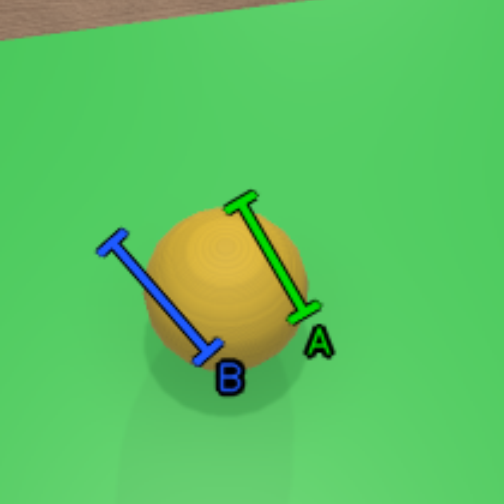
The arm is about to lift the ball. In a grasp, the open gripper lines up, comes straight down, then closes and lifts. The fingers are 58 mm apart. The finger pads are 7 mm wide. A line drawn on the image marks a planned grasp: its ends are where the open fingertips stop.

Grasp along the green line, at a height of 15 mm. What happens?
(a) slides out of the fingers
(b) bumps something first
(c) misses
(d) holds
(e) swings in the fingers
b
